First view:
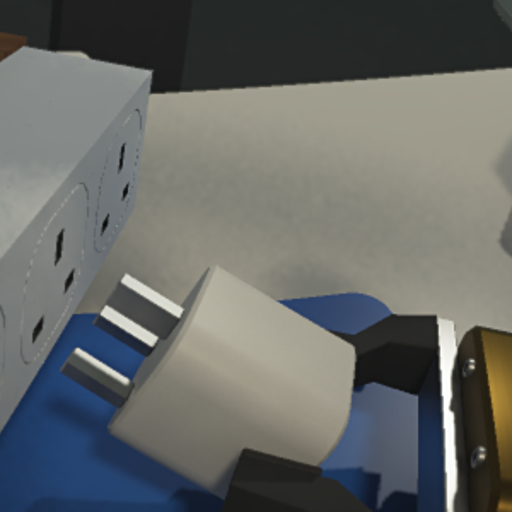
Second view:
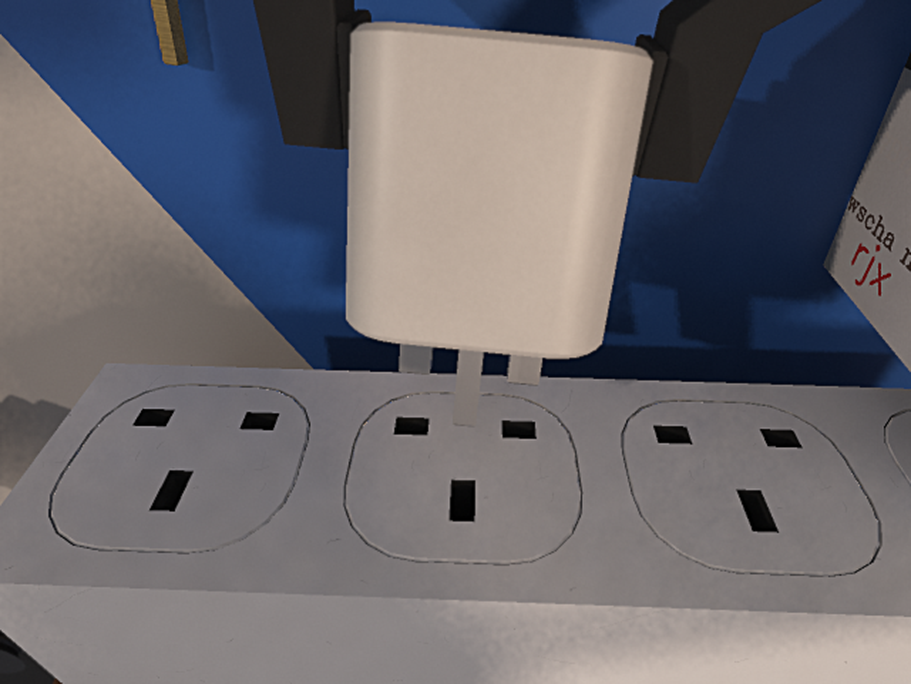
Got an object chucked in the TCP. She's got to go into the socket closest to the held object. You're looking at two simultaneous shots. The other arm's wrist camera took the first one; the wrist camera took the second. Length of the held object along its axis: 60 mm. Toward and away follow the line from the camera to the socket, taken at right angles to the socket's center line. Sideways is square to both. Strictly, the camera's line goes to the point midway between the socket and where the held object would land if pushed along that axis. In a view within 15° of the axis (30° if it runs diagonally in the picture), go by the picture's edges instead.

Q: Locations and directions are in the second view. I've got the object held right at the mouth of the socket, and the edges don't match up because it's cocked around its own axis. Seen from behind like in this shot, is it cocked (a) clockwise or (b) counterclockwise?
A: a
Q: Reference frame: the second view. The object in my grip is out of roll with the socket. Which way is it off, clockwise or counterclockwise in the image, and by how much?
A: Clockwise, by 2°.
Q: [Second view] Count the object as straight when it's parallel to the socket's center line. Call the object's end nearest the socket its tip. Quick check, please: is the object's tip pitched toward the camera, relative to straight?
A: Yes
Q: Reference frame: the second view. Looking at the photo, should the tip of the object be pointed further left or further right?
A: It should be pointed further right.
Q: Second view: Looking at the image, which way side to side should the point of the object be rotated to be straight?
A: Right
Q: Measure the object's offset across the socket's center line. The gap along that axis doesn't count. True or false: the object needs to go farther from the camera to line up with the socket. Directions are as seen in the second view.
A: False
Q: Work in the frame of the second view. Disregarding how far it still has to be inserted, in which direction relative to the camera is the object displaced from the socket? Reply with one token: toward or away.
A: away
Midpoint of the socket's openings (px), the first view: (57, 273)
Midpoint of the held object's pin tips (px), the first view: (100, 309)
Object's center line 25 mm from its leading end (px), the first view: (188, 363)
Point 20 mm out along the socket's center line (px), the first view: (137, 293)
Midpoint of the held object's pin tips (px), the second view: (466, 397)
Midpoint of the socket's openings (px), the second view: (463, 466)
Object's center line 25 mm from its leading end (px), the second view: (479, 268)
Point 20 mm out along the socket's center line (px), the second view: (465, 394)
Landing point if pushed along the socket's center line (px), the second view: (465, 436)
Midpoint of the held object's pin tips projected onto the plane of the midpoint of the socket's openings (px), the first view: (54, 296)
